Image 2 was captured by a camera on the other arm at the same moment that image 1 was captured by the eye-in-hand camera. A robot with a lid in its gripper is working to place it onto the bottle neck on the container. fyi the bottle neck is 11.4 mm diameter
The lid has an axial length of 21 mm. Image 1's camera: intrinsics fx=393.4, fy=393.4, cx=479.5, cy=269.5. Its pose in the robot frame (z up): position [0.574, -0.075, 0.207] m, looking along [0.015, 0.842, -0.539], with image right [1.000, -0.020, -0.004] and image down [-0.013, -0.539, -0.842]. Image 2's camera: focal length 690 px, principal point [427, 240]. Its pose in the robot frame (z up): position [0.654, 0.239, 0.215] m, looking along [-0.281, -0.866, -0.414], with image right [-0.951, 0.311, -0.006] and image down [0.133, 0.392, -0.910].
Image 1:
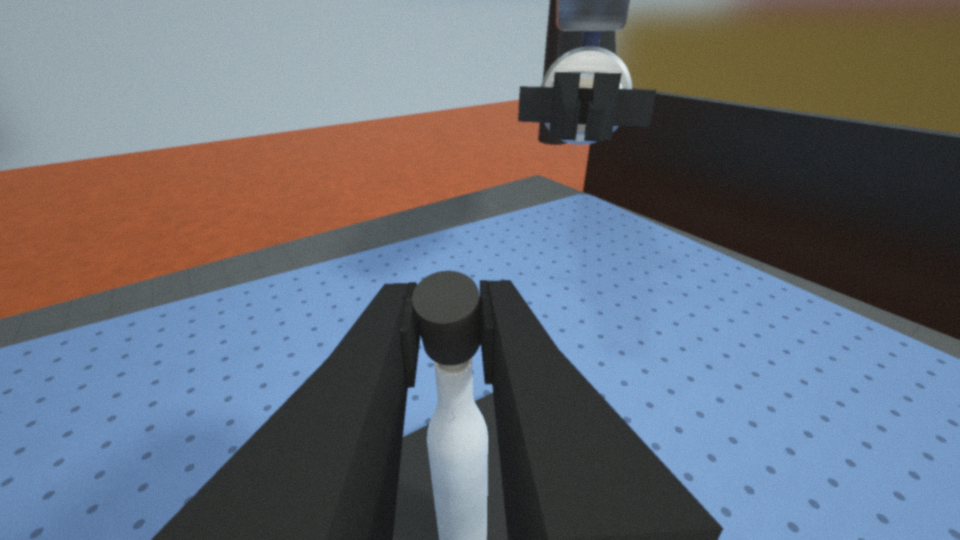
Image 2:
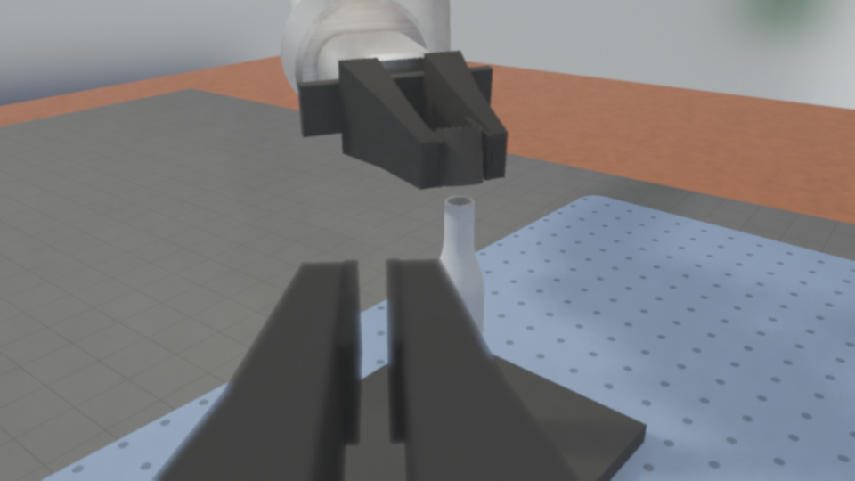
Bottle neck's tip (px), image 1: [453, 360]
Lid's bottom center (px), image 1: [452, 340]
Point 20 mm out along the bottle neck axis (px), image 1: [450, 307]
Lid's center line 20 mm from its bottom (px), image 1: [446, 297]
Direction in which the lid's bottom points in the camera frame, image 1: [0.02, 0.67, 0.74]
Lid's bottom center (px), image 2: [461, 184]
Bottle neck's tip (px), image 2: [459, 201]
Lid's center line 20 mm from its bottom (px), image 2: [458, 130]
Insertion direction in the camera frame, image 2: [0.01, 0.91, 0.41]
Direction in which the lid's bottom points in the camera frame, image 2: [0.06, 0.98, 0.16]
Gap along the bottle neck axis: 7.1 mm
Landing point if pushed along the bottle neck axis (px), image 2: [460, 202]
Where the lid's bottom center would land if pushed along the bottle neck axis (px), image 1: [453, 357]
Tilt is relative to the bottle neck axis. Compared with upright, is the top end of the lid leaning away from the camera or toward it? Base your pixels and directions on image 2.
away
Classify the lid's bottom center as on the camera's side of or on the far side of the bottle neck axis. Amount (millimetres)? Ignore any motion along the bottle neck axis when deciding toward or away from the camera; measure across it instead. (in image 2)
Camera's side, 0.9 mm
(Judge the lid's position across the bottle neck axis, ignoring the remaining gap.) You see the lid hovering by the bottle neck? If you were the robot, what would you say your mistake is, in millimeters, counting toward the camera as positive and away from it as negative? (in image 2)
+0.9 mm
